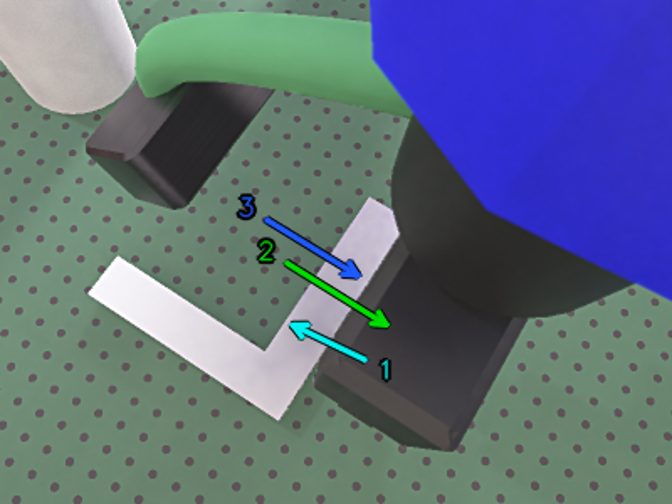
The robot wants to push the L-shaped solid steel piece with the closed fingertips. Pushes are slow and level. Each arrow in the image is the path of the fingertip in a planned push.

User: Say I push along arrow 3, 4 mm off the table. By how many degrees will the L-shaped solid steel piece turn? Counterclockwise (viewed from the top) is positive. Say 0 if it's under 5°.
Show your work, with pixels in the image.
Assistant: The push goes from (266, 220) to (357, 275).
In the image, it goes mostly right.
The center of mass is at (264, 314).
The push's line passes above the center of mass.
Pushing right, above the center of mass, turns it clockwise.
Answer: -16
